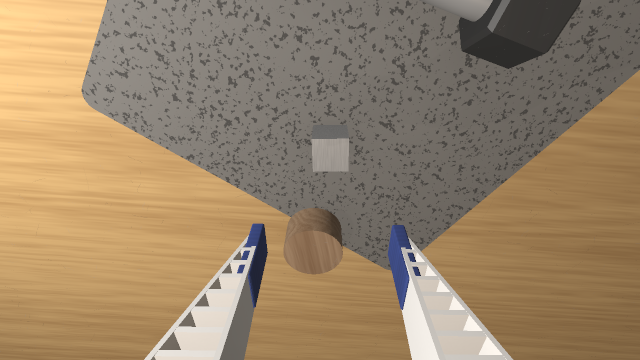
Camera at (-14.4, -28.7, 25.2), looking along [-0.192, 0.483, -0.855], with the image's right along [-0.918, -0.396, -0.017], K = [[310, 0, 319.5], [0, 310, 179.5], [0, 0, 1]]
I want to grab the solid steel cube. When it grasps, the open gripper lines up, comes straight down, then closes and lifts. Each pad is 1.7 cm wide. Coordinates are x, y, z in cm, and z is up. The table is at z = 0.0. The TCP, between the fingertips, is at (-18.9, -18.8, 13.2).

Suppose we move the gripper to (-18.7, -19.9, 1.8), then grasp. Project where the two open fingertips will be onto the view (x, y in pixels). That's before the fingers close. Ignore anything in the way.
(291, 132) and (369, 132)

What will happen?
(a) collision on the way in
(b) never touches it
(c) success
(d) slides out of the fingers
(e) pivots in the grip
c

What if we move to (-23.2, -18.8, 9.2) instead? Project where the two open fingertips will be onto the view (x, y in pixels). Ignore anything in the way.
(339, 217) and (436, 218)
